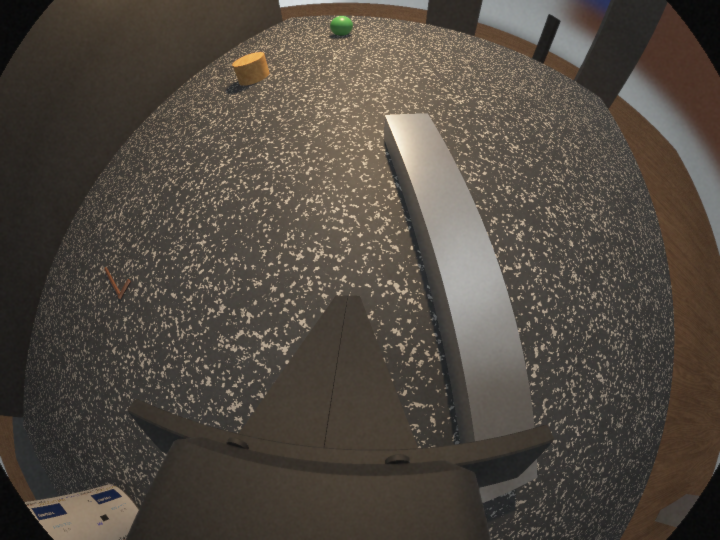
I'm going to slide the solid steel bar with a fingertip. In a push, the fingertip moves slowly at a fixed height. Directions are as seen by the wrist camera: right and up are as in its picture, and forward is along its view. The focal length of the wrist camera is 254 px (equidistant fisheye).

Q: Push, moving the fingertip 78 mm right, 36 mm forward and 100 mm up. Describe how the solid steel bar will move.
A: It slides, and turns clockwise by about 20° (seen from above).

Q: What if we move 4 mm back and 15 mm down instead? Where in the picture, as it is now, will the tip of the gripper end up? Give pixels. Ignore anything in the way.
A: [347, 327]

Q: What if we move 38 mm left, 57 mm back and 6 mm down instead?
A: [234, 329]
